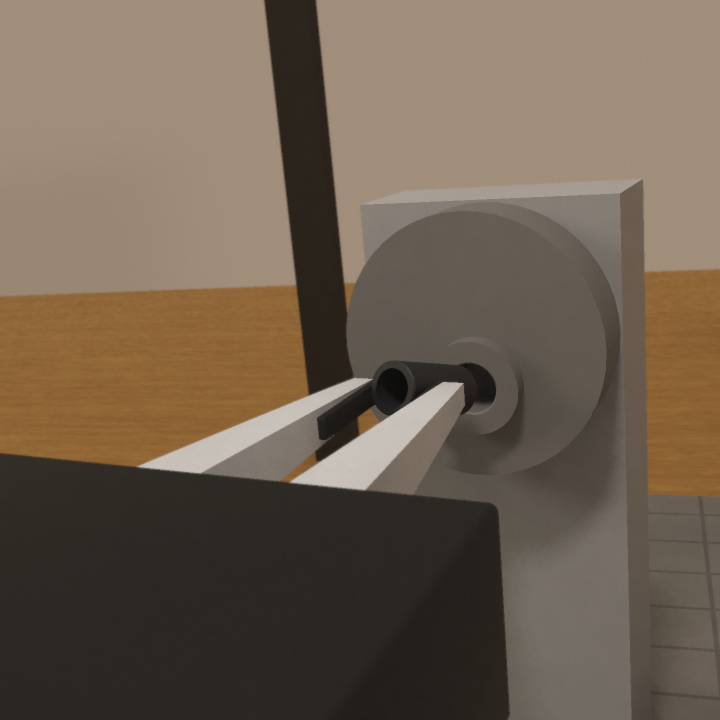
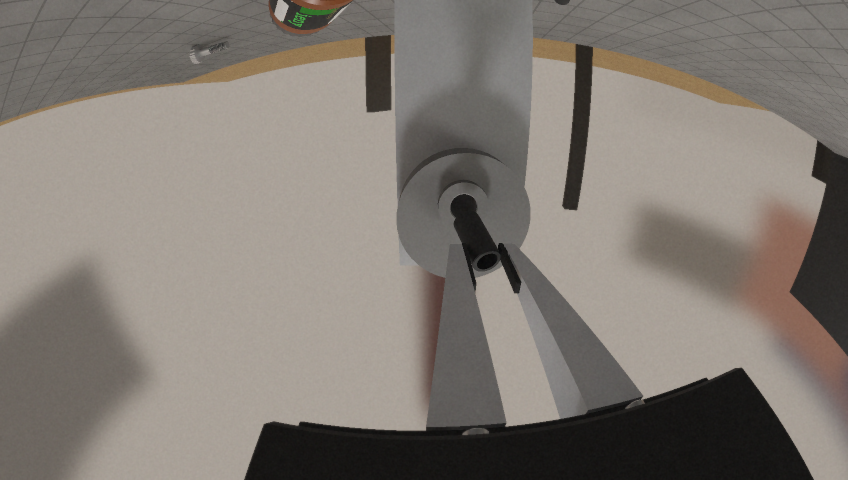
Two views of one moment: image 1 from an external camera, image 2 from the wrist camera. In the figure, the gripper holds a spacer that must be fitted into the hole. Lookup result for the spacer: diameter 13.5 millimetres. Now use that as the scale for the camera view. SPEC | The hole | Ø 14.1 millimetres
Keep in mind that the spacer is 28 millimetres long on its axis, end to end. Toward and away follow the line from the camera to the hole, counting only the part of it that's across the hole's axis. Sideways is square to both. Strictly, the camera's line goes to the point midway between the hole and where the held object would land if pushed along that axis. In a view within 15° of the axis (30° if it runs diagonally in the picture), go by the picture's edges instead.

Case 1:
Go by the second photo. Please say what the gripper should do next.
Tilt the spacer's tail end 6° left and 22° to the near side, pivoting on its tip. Move the spacer 1.2 mm right and 3.1 mm to the near side. Then slide it straight in.
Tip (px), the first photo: (455, 390)
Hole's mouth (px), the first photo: (471, 388)
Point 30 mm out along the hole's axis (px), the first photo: (431, 425)
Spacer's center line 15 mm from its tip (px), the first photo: (422, 389)
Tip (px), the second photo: (466, 221)
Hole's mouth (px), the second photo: (463, 207)
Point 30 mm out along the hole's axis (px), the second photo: (472, 230)
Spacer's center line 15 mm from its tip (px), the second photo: (477, 242)
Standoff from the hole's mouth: 11.8 mm
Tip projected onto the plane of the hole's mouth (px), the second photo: (463, 213)
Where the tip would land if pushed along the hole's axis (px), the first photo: (470, 377)
